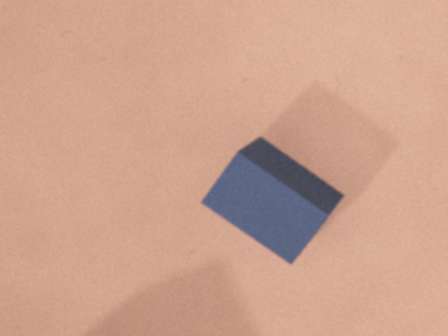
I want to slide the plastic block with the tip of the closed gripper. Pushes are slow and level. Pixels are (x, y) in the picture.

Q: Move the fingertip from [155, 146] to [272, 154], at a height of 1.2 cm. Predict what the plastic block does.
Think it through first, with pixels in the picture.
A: In the picture, it goes mostly right.
The center of mass is at [275, 198].
The push's line passes above the center of mass.
Pushing right, above the center of mass, turns it clockwise.
Answer: It slides, and turns clockwise by about 45° (seen from above).
